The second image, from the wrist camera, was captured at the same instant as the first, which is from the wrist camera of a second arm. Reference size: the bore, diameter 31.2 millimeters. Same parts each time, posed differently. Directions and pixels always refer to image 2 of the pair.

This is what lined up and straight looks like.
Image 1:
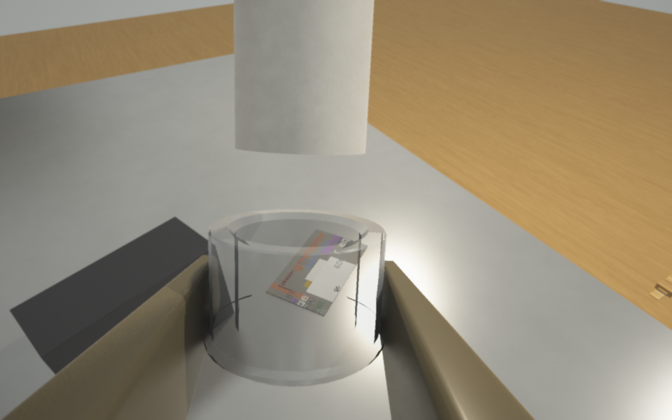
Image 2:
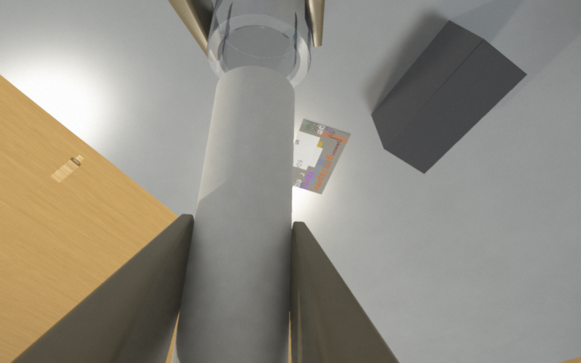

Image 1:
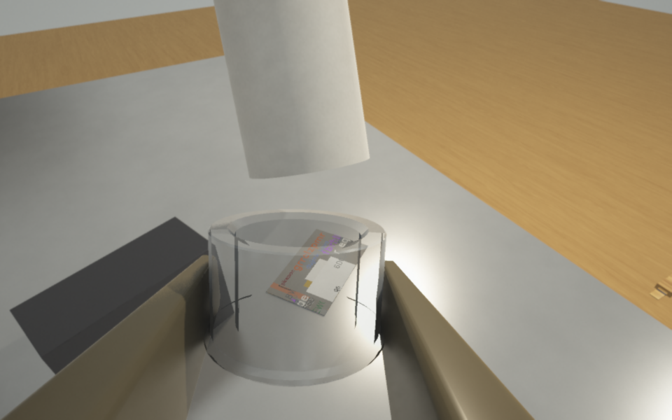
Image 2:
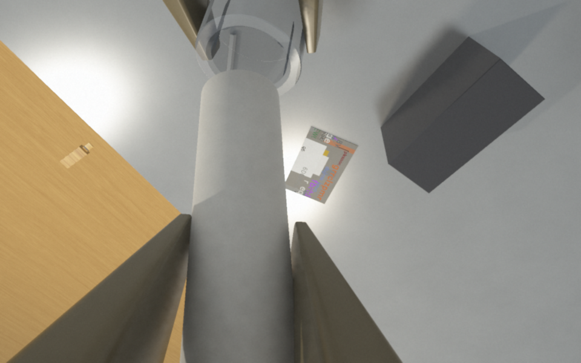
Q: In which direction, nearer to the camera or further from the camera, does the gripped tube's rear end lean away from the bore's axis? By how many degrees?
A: Nearer, 5°
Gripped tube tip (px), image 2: x=240, y=99
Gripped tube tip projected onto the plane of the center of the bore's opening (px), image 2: x=247, y=73
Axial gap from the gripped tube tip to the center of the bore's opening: 14.4 mm

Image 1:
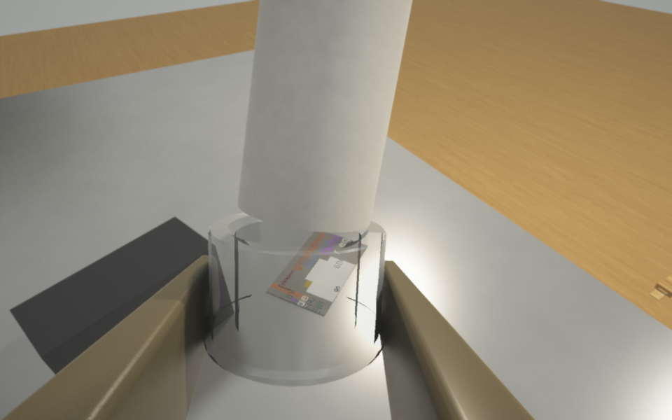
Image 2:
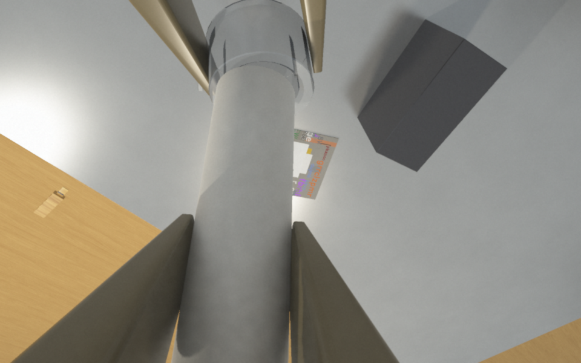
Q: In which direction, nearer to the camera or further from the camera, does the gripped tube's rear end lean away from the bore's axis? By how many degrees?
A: 0°
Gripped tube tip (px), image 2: x=255, y=95
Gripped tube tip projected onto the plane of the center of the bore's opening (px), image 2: x=255, y=85
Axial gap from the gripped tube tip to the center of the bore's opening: 5.1 mm
